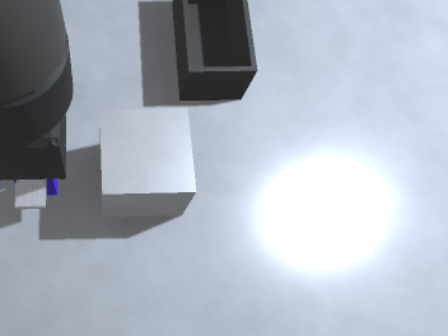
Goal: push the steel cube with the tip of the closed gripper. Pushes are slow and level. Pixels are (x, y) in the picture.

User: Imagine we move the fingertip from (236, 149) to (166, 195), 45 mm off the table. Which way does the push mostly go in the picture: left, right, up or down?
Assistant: left

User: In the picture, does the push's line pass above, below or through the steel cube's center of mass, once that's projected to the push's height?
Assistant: Below it

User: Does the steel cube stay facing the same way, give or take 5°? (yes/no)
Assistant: no
